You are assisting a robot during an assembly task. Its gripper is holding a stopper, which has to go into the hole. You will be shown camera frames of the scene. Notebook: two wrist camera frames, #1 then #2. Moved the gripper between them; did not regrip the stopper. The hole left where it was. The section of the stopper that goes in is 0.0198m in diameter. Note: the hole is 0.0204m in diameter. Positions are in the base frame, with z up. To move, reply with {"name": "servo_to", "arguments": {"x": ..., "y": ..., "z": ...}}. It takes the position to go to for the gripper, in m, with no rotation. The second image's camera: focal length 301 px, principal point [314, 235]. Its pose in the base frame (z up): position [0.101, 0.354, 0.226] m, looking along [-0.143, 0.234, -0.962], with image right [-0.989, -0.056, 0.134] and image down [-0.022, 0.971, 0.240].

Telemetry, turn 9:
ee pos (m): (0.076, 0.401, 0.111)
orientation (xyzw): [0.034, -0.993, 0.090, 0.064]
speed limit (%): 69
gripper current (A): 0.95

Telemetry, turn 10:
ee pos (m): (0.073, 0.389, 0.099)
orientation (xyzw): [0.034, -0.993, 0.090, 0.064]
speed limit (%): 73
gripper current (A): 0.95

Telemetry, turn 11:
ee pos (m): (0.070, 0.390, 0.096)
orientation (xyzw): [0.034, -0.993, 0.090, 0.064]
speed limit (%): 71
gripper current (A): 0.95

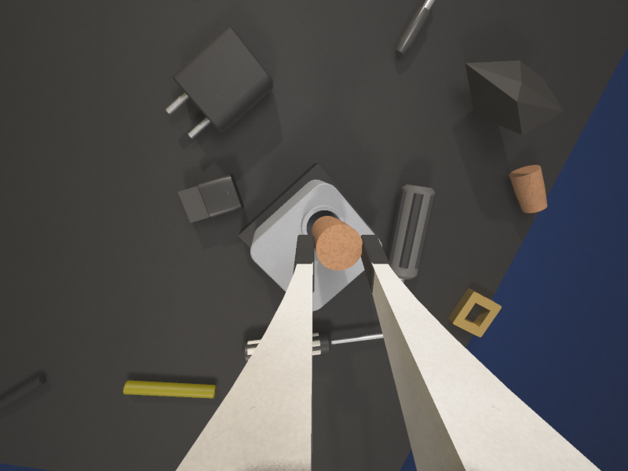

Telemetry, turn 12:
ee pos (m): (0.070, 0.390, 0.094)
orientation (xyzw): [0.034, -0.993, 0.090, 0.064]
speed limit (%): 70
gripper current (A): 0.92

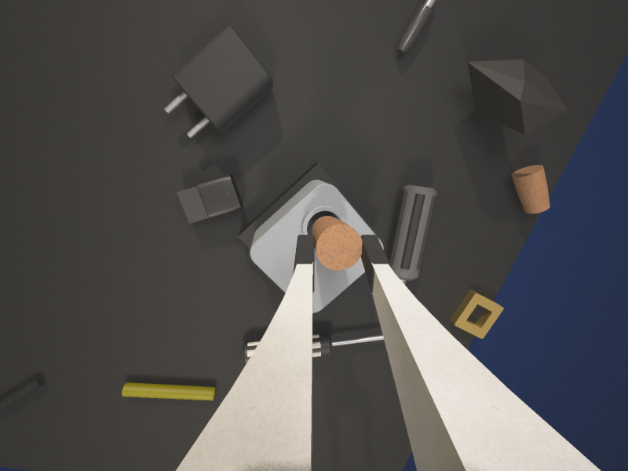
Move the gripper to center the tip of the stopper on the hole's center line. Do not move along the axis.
{"name": "servo_to", "arguments": {"x": 0.070, "y": 0.390, "z": 0.094}}
